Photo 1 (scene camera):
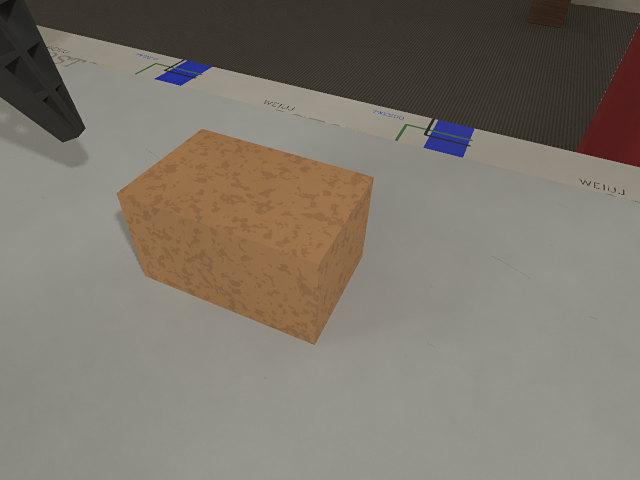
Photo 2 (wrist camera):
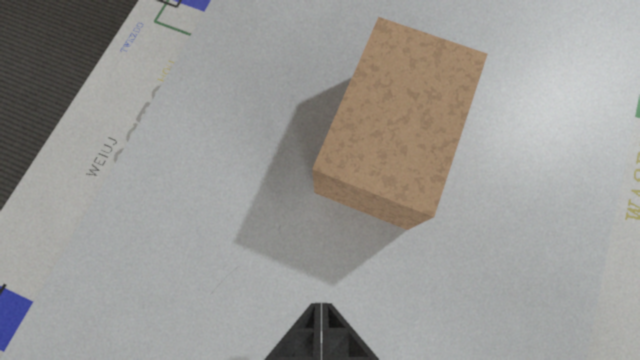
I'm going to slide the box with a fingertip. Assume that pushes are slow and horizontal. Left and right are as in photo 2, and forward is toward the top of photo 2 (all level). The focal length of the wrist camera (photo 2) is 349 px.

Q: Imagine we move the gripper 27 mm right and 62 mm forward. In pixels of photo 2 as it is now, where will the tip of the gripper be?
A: [386, 156]

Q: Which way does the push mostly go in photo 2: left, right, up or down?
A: up

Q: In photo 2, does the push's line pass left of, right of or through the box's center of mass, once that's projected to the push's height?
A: Through it

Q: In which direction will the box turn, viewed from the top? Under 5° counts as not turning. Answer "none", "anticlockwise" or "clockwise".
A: none
